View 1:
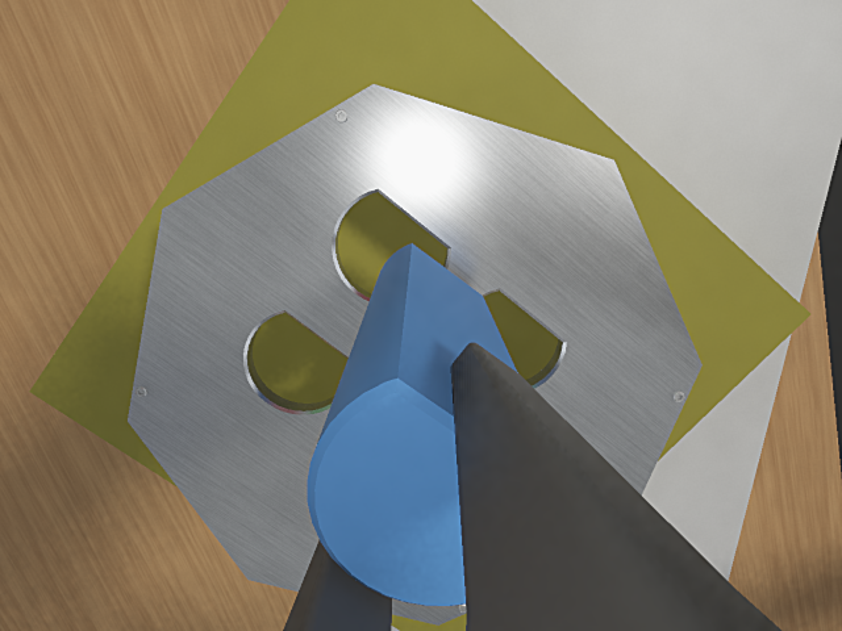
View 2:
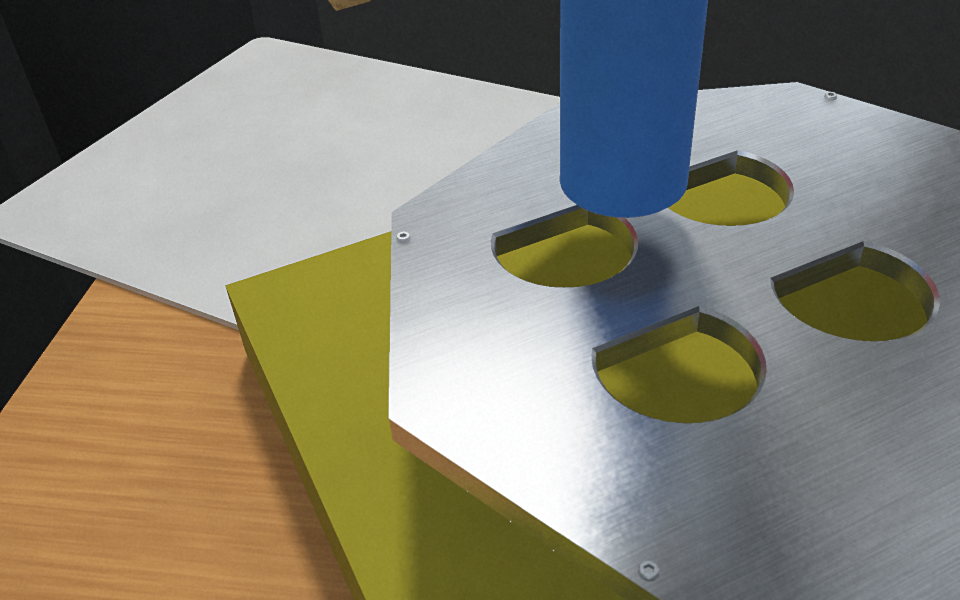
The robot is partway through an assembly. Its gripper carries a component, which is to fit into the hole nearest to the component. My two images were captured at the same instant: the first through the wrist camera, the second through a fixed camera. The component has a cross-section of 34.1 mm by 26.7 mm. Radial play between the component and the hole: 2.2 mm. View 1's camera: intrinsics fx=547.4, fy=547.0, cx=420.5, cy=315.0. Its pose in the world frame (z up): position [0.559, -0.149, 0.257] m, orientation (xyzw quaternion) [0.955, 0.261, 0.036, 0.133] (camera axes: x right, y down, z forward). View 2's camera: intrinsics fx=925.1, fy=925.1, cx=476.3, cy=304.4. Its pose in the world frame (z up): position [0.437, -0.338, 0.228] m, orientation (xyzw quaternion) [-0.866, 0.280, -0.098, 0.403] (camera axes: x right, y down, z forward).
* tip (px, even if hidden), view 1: (429, 293)
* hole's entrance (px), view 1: (391, 248)
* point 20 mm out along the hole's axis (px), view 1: (388, 258)
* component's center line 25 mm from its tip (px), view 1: (430, 314)
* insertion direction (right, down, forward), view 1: [0.00, -0.27, 0.96]
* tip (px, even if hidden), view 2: (622, 183)
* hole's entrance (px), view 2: (563, 240)
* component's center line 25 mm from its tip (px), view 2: (627, 100)
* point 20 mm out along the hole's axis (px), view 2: (564, 179)
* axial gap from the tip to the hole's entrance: 13.7 mm
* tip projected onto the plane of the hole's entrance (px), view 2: (620, 224)
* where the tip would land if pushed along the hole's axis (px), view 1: (428, 283)

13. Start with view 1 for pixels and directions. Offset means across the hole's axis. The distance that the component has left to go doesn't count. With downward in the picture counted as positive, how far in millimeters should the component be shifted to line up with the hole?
-12.1 mm

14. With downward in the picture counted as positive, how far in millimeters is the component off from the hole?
+12.1 mm

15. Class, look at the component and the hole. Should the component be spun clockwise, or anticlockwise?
clockwise

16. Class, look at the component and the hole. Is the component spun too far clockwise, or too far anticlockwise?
anticlockwise

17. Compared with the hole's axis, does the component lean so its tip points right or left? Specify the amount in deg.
0.0 deg

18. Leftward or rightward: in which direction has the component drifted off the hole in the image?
Rightward

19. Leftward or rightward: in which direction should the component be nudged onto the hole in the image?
Leftward

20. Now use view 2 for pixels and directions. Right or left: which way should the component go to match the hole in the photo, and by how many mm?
Left, 15.5 mm

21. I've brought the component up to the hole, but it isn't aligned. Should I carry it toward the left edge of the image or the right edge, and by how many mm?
The left edge, 15.5 mm
